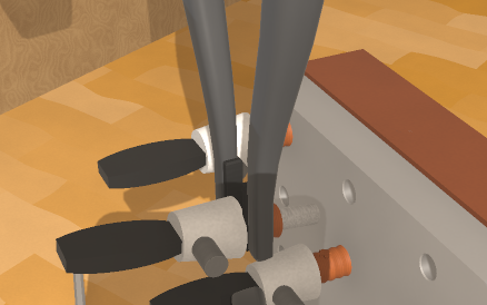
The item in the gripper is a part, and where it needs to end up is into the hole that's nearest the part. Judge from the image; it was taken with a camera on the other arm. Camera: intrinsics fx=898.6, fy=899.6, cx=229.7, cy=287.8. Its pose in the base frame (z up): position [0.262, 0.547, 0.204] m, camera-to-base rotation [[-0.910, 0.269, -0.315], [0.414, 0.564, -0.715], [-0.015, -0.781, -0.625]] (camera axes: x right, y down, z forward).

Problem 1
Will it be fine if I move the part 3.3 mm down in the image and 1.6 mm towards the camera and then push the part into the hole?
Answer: No. That move goes the wrong way. Swing the part's back end 5° down in the image and 2° away from the camera, pivoting on its tip. Shift the part 3.3 mm up in the image and 1.6 mm towards the camera. Then guide it straight in.
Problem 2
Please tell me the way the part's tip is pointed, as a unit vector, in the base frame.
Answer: [-0.99, 0.03, -0.10]
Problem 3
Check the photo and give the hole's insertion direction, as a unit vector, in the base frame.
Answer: [-1.00, 0.00, 0.00]
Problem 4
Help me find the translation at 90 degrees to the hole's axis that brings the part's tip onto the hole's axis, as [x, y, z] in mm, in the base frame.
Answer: [0.0, -0.7, 3.6]
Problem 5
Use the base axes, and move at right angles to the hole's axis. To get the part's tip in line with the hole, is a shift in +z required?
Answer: Yes
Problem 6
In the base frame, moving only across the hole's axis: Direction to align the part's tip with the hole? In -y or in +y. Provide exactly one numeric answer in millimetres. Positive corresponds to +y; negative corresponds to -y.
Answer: -0.7
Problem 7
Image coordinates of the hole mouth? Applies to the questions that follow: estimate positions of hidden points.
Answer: (349, 191)
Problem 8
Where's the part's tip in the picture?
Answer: (315, 213)
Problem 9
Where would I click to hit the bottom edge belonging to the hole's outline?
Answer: (352, 203)
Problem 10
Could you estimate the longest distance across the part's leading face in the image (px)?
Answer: 21
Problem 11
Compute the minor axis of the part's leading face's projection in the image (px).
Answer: 10
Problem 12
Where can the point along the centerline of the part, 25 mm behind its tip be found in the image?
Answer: (229, 227)
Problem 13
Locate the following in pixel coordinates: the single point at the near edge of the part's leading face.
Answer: (319, 212)
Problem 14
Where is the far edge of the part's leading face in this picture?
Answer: (310, 215)
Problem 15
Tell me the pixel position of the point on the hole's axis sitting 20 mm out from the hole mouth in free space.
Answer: (283, 209)
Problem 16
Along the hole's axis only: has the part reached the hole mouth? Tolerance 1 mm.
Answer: No
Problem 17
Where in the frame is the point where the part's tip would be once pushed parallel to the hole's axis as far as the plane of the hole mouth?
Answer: (349, 204)
